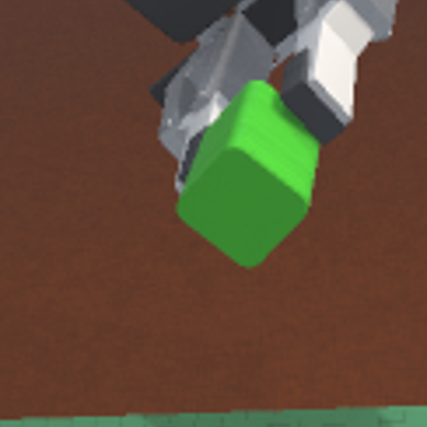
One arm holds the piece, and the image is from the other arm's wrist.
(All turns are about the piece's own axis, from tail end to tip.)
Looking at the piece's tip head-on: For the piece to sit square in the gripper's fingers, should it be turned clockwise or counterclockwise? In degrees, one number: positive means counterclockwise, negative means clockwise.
-10.1
